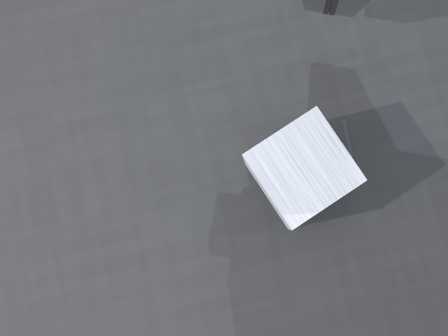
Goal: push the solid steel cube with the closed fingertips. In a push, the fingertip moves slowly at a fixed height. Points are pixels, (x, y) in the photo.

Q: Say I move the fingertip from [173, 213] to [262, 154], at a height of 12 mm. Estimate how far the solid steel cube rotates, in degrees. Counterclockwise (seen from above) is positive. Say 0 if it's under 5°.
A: -32
